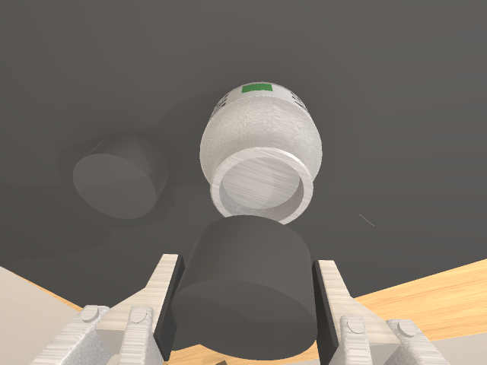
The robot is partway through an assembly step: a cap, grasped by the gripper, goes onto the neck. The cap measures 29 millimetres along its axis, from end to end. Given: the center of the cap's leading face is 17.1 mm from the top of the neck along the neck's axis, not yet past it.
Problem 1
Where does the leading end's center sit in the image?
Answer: (251, 258)
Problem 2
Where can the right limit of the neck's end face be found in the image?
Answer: (311, 194)
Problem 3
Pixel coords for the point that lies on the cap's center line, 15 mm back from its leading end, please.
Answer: (246, 289)
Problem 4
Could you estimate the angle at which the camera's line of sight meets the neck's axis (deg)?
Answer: 38 deg
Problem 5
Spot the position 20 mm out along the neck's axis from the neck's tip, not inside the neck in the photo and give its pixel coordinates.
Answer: (262, 227)
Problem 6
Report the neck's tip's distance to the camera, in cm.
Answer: 10.8 cm
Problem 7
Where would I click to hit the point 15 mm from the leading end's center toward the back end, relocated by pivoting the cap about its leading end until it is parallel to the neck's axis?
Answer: (251, 290)
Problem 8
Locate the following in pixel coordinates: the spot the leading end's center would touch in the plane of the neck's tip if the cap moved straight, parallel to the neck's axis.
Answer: (252, 229)
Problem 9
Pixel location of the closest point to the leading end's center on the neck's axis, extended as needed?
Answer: (262, 221)
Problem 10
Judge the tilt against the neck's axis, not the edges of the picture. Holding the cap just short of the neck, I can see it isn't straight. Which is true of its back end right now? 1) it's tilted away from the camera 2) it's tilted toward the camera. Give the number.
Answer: 2
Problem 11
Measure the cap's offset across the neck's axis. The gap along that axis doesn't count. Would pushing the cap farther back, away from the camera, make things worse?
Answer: Yes
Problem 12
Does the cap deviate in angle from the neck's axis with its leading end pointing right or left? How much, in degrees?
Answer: Right, 6 deg
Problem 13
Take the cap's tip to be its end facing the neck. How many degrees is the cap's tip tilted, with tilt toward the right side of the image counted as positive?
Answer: 6°
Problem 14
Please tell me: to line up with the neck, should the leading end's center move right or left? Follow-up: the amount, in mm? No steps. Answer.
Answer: Right, 4.3 mm
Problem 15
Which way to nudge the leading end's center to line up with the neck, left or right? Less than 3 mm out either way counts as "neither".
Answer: Right
